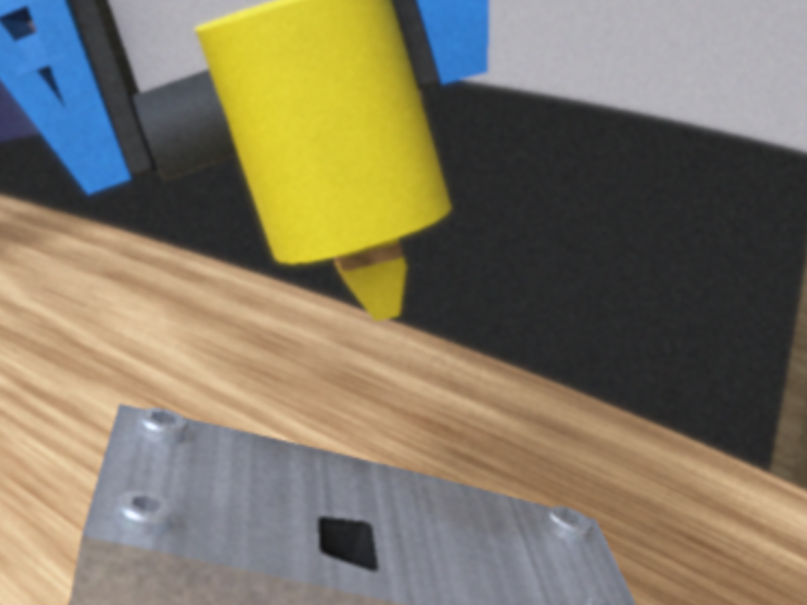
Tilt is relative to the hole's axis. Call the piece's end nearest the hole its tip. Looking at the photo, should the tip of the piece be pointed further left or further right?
It should be pointed further left.

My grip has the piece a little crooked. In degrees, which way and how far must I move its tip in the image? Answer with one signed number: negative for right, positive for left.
32.7°

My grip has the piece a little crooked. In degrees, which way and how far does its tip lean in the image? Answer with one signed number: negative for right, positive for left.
-32.7°

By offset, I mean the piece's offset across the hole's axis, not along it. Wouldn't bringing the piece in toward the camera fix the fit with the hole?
Yes

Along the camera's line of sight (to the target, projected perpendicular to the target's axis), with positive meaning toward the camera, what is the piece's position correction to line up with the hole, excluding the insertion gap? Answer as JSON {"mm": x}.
{"mm": 5}

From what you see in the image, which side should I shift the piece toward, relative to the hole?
The right

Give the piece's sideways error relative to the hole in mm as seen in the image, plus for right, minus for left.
-4 mm

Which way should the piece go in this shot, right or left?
It should go right.

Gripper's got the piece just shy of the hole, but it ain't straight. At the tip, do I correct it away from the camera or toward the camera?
Toward

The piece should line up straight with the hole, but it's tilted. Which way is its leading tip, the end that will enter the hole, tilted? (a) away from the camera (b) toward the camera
a
